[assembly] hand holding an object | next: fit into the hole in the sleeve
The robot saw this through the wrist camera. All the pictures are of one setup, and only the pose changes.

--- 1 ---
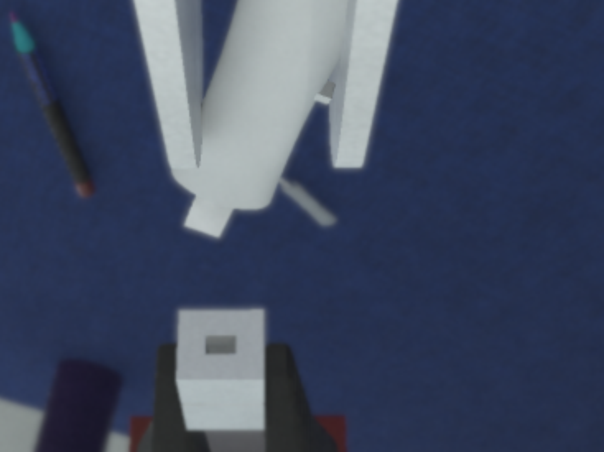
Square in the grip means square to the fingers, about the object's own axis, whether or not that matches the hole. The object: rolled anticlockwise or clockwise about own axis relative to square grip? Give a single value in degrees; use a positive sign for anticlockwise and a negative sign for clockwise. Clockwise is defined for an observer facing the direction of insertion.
-14
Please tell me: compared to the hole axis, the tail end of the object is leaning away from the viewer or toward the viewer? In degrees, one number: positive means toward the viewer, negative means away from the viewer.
+4
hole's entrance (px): [220, 344]
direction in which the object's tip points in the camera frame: [-0.25, 0.36, 0.90]

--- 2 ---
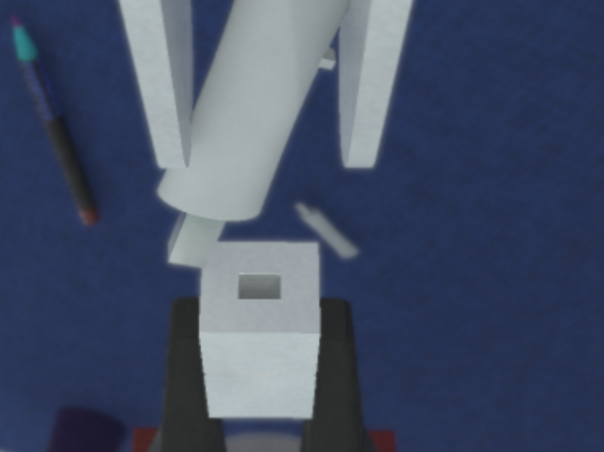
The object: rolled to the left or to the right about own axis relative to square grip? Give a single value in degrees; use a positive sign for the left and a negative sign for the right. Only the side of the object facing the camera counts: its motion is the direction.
-3
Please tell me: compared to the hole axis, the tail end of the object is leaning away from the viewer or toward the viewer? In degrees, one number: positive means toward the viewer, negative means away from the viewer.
-8
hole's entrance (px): [260, 286]
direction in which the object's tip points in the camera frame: [-0.31, 0.58, 0.75]

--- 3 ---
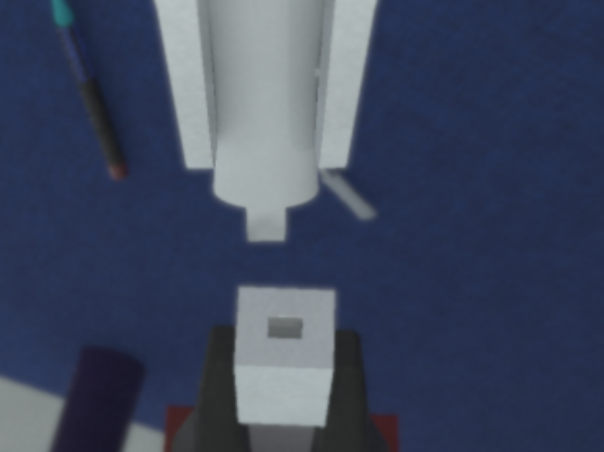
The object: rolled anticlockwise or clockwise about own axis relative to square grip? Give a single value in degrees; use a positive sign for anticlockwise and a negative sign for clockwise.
0
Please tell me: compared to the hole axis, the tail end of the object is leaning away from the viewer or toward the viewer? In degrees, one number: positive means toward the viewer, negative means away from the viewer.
0
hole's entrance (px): [285, 327]
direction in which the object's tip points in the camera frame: [0.00, 0.41, 0.91]

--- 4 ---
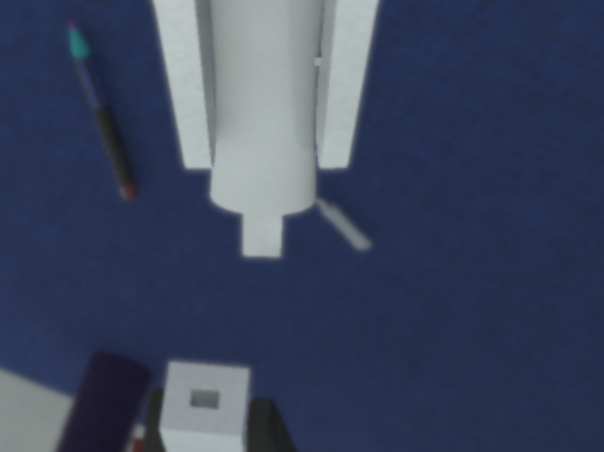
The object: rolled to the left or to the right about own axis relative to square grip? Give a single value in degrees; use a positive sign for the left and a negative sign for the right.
+2
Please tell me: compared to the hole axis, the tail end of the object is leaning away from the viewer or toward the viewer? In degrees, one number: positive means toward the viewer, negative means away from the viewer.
-6
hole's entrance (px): [205, 398]
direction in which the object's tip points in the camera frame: [-0.01, 0.51, 0.86]

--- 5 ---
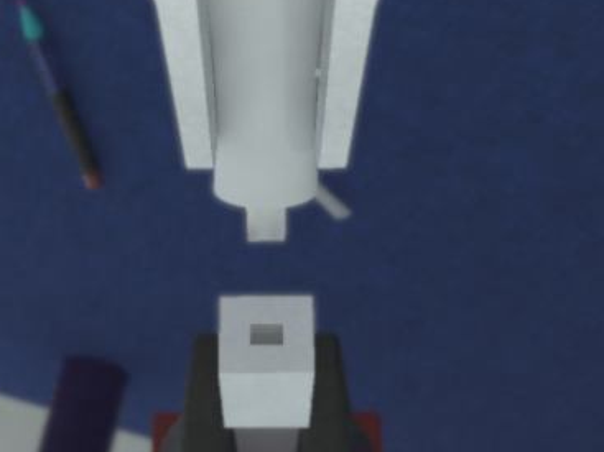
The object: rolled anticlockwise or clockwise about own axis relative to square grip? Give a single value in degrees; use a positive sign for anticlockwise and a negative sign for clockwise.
0
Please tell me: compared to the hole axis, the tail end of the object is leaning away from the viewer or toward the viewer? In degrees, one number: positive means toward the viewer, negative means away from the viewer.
0
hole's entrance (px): [266, 333]
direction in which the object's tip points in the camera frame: [0.00, 0.41, 0.91]

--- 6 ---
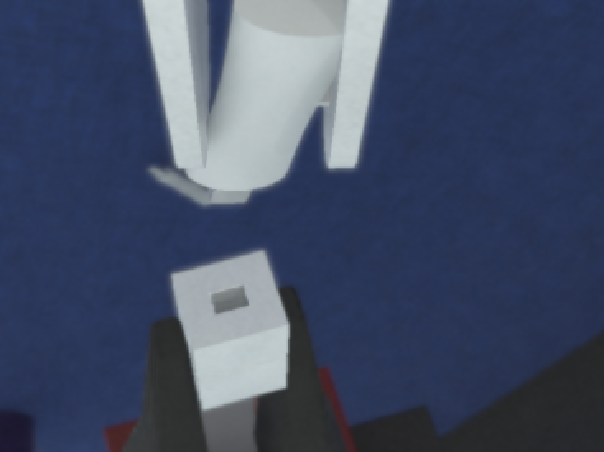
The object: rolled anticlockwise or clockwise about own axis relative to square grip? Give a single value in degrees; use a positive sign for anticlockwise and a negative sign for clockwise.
+4
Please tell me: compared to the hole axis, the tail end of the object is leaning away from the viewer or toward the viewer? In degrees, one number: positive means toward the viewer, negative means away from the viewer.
+15
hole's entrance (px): [229, 299]
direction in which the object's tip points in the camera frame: [-0.16, 0.17, 0.97]

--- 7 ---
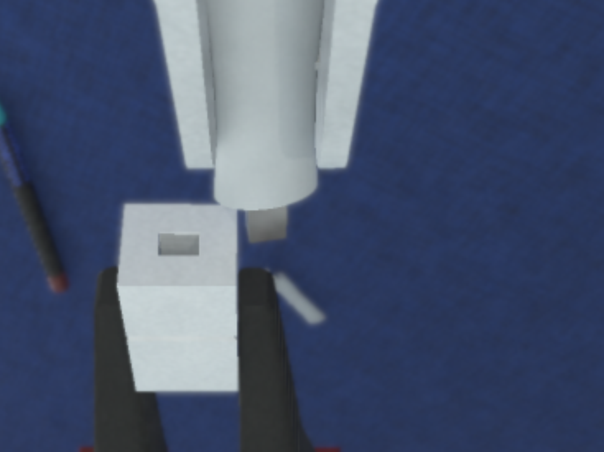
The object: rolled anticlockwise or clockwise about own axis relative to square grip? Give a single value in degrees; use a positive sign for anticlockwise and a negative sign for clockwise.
+9
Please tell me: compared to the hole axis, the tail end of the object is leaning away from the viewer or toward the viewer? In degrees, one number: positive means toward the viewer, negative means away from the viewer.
+9
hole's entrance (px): [178, 244]
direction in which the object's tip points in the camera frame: [0.00, 0.41, 0.91]

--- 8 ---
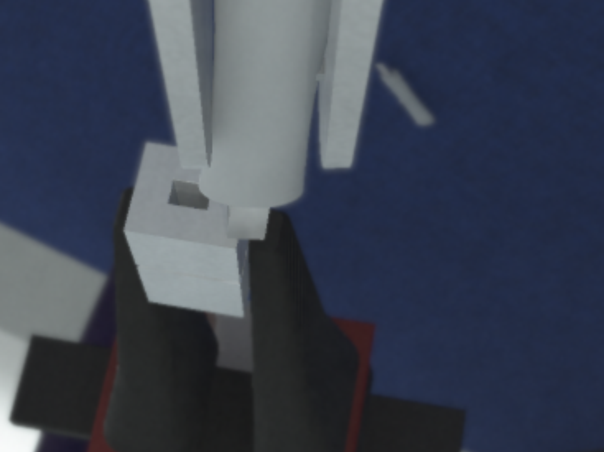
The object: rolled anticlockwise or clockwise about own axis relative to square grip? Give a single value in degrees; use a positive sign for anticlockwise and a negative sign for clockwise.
0
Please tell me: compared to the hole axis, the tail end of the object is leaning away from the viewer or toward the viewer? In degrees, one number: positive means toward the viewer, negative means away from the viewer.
-3
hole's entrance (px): [190, 194]
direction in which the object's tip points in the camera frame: [-0.08, 0.40, 0.91]
